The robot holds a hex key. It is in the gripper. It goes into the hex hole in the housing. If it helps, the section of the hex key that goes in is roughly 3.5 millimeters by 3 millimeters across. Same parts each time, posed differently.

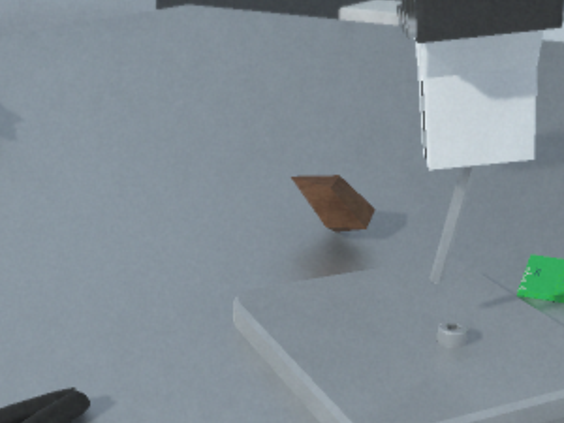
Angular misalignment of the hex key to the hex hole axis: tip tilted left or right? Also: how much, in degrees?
10° left
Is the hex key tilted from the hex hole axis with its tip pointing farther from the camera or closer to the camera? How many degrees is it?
4° farther
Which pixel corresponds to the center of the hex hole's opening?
(453,326)
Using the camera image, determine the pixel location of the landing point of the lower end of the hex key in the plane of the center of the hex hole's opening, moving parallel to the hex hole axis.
(432,311)

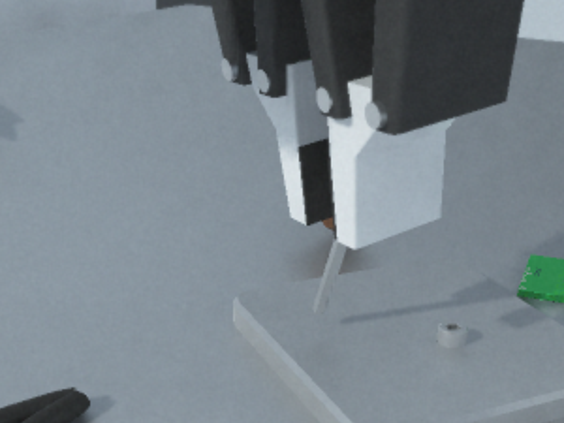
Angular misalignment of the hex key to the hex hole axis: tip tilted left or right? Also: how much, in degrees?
13° left
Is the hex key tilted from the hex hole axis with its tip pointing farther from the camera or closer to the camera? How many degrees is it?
23° farther
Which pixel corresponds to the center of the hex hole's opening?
(453,326)
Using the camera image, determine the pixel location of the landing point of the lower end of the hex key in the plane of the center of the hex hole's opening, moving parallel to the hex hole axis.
(318,315)

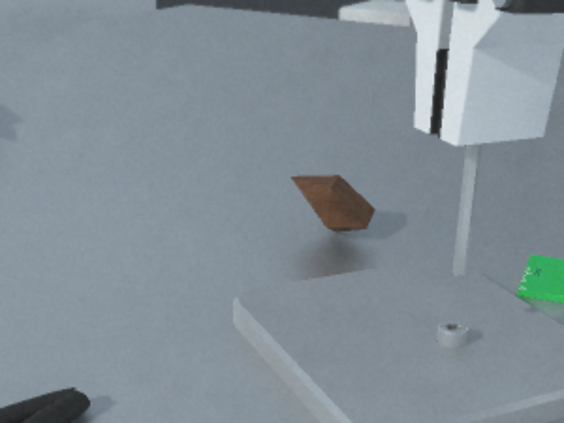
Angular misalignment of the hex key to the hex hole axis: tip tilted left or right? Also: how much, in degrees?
0°
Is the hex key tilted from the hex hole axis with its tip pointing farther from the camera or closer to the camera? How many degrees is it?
0°
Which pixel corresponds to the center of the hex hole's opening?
(453,326)
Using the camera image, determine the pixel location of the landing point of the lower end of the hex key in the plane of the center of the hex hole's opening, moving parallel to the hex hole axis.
(453,326)

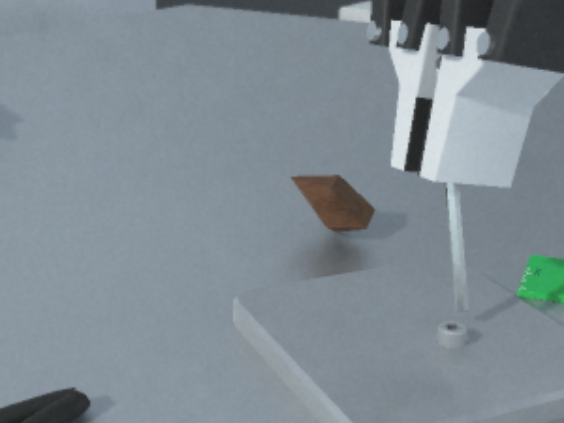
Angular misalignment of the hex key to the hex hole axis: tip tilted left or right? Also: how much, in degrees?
11° right
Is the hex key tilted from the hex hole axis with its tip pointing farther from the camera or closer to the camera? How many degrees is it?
11° closer
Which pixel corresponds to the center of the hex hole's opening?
(453,326)
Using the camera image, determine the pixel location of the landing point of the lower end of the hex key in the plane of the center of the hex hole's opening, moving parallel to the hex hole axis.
(462,312)

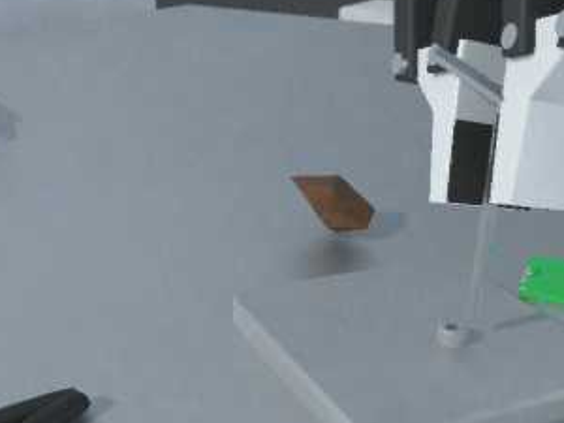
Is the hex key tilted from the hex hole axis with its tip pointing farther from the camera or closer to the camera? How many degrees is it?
20° farther
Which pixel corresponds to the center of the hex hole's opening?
(453,326)
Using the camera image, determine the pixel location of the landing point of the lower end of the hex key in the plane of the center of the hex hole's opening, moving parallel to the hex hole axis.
(472,322)
